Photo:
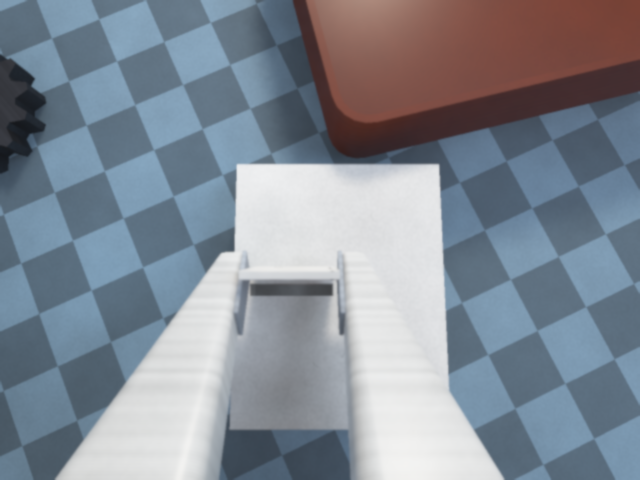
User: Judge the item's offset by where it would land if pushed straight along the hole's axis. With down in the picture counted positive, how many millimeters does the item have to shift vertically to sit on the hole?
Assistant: 6 mm
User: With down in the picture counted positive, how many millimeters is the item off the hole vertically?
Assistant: -6 mm
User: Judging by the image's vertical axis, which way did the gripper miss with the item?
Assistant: Up
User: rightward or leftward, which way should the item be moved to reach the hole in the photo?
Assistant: leftward
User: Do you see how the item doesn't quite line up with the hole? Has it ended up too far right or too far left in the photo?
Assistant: It's ended up too far right.
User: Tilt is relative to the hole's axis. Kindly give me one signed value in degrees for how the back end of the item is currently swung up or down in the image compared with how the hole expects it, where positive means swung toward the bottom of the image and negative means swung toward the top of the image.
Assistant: +6°
